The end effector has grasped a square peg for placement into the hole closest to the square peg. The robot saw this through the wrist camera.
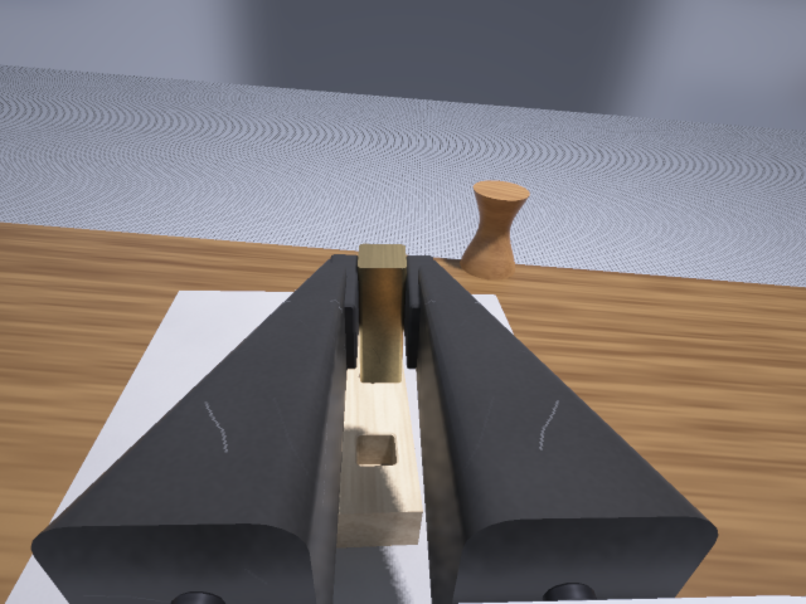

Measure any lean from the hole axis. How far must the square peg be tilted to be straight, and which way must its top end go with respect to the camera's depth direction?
3 degrees, top end away from the camera
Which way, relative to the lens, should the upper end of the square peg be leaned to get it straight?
Away from the lens
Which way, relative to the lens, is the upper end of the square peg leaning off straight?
Toward the lens
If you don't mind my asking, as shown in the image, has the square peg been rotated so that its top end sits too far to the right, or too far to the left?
Its top end sits 2° too far to the left.
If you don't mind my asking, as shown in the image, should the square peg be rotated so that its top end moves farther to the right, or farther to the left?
Its top end should move 2° farther to the right.
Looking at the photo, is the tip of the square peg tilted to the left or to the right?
To the right.
